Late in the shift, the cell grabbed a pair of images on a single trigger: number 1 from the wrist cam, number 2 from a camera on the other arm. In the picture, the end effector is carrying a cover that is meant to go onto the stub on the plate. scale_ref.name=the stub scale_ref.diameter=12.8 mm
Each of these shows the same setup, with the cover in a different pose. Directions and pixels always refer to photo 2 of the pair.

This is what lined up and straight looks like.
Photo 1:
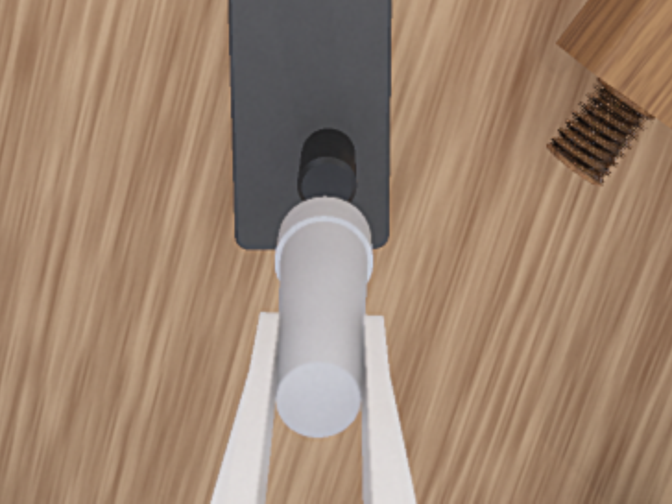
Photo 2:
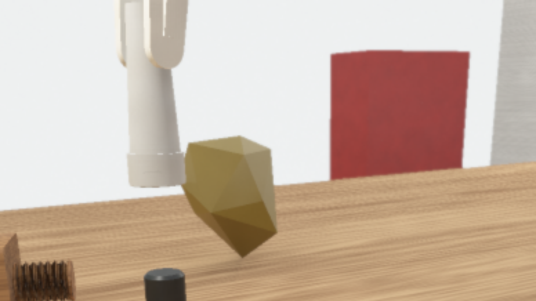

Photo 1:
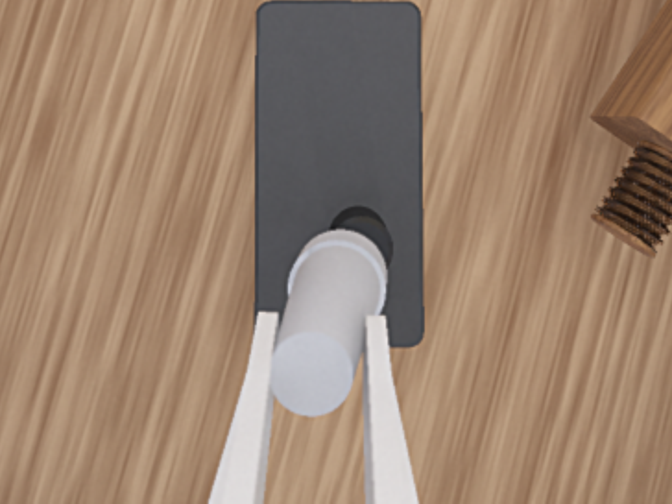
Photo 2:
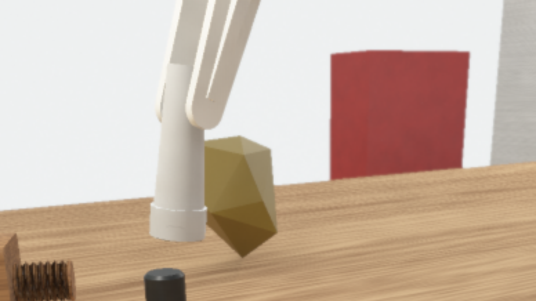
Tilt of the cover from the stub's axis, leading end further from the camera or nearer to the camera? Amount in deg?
2° further
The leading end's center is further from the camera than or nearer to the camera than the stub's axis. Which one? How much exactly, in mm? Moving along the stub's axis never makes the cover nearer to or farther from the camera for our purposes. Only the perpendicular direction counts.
1.6 mm nearer
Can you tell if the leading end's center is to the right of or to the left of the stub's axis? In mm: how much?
4.8 mm right
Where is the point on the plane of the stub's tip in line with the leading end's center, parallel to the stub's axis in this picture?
[179, 272]
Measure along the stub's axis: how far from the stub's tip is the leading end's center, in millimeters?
11.3 mm

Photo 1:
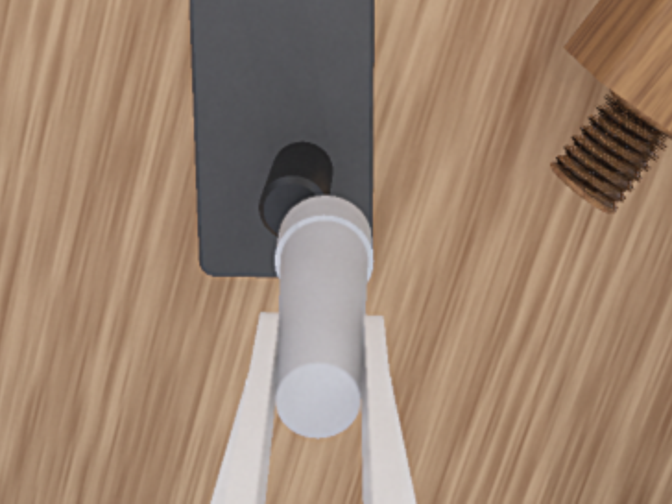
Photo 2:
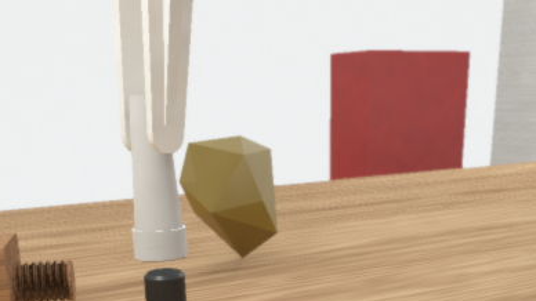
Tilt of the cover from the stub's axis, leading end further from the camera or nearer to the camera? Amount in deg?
2° nearer
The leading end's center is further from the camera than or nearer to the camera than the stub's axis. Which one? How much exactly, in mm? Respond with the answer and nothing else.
7.4 mm further
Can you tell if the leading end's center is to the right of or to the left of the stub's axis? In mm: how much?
0.4 mm left
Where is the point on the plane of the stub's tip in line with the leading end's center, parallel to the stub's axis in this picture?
[162, 266]
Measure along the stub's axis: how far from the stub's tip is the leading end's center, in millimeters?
3.2 mm

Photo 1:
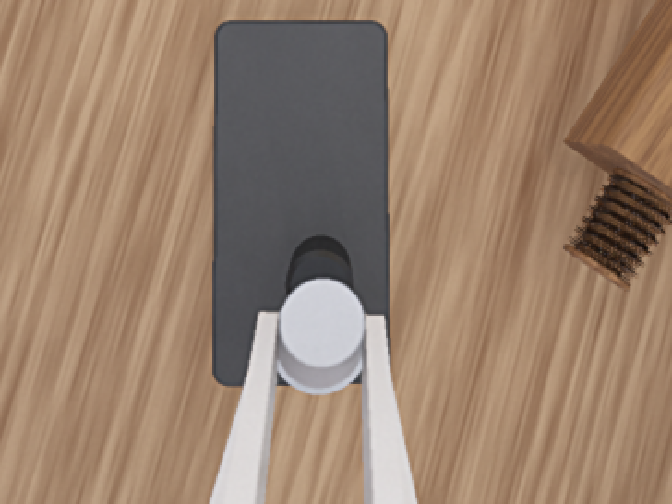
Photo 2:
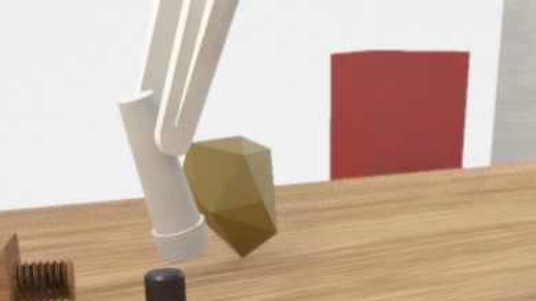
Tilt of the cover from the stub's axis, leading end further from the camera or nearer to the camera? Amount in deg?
10° further
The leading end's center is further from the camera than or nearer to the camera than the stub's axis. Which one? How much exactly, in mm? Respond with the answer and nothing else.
5.8 mm further
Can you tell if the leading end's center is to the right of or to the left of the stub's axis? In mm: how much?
7.5 mm right
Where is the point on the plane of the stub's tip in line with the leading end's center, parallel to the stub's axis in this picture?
[187, 266]
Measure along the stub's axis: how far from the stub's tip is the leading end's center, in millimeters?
5.1 mm

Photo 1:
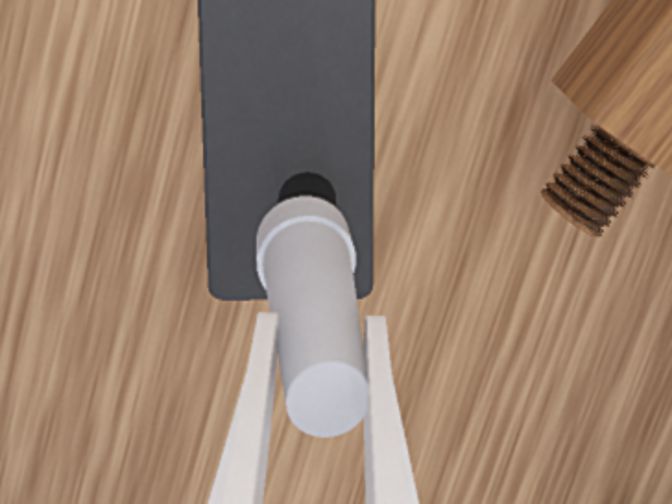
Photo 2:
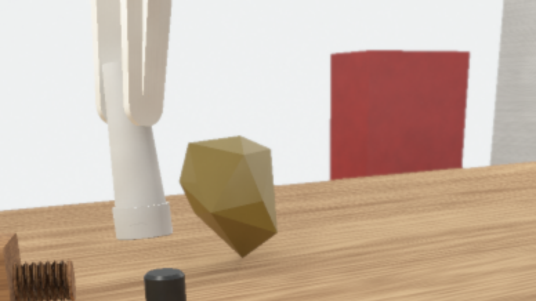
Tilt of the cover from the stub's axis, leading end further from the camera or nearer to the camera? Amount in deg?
5° nearer
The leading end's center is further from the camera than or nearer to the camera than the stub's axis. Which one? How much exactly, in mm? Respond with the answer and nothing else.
2.9 mm nearer
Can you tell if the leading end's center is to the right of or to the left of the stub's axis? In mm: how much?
4.9 mm left
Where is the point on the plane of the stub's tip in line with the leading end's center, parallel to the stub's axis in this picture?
[148, 275]
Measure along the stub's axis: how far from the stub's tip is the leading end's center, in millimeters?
12.0 mm

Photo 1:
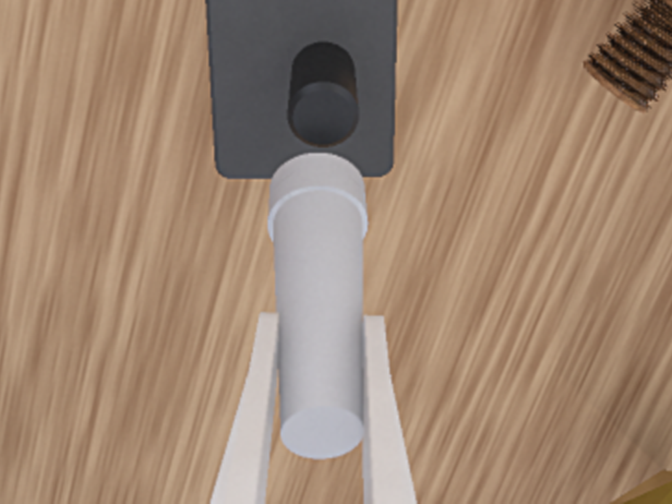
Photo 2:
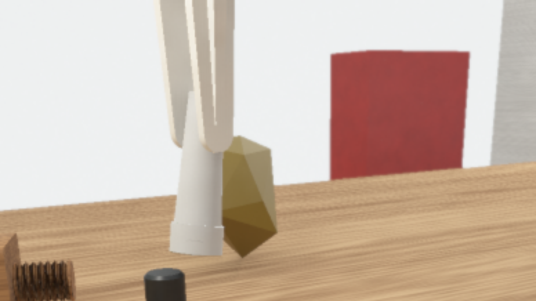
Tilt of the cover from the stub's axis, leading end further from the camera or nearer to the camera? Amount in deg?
7° nearer
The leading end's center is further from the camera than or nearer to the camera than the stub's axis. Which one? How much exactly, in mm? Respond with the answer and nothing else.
6.6 mm further
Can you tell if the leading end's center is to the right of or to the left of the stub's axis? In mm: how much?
10.3 mm right
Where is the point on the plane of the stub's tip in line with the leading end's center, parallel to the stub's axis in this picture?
[196, 265]
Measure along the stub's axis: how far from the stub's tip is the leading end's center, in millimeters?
4.0 mm
